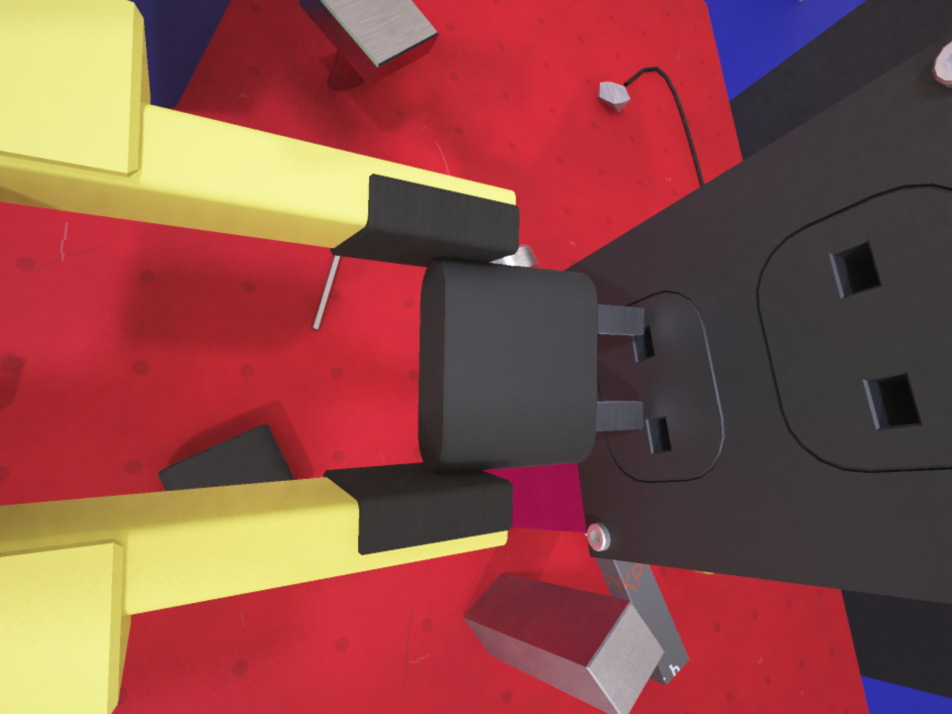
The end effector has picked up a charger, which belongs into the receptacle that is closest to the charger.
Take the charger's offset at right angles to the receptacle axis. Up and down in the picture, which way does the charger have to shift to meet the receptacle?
Down
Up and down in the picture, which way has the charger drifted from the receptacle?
Up
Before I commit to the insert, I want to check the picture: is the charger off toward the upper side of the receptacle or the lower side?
It's off toward the upper side in the picture.
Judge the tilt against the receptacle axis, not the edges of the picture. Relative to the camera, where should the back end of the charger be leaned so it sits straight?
Toward the camera
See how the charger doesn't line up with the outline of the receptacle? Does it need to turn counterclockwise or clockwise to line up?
counterclockwise
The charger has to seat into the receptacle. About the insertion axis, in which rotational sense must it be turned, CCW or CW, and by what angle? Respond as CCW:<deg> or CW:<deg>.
CCW:14
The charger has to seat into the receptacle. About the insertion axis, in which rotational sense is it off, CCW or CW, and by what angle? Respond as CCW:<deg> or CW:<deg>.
CW:14
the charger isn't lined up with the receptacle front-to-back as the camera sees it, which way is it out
back, away from the camera
